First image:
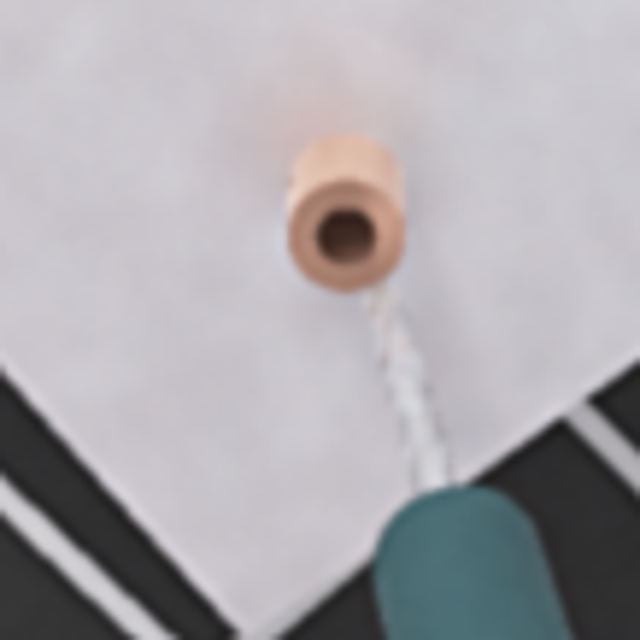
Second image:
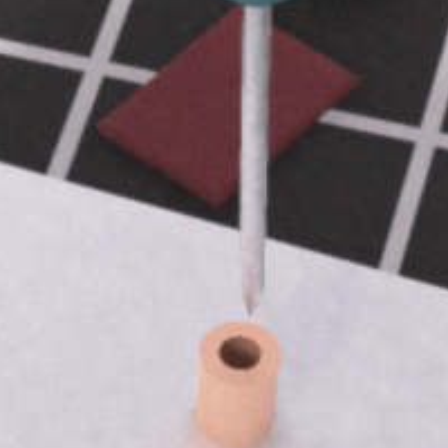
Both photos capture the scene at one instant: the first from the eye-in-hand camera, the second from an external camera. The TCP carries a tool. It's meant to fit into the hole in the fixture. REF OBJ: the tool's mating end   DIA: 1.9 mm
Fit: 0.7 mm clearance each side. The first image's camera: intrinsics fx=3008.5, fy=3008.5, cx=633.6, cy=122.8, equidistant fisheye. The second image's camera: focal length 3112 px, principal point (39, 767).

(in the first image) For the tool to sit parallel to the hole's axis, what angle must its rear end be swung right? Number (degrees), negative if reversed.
-5
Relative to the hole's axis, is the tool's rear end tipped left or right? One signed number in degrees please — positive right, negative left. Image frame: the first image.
5
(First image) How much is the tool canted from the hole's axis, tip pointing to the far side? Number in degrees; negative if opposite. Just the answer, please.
0
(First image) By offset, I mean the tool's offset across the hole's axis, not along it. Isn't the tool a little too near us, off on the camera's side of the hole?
No
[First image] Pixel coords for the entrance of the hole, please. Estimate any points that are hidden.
(346, 236)
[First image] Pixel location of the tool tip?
(379, 282)
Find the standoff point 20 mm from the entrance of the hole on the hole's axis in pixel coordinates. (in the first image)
(345, 380)
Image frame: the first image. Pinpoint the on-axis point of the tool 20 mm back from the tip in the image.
(420, 430)
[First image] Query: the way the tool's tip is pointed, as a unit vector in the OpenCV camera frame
[-0.18, -0.31, 0.94]
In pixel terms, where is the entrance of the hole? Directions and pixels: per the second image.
(240, 353)
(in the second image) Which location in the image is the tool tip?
(250, 314)
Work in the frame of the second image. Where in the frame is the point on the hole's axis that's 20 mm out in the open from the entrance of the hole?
(257, 178)
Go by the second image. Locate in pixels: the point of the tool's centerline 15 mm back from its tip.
(253, 173)
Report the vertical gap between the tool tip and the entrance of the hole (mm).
1.5
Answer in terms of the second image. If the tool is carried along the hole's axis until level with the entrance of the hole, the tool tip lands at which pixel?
(249, 327)
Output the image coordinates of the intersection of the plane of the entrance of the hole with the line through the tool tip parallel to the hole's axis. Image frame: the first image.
(379, 272)
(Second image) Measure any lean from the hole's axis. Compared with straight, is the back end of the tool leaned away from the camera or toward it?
Away from the camera
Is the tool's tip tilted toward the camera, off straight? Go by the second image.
Yes.
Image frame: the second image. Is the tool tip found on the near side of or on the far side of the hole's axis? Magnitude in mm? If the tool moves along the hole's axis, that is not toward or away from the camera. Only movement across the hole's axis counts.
2.7 mm to the far side
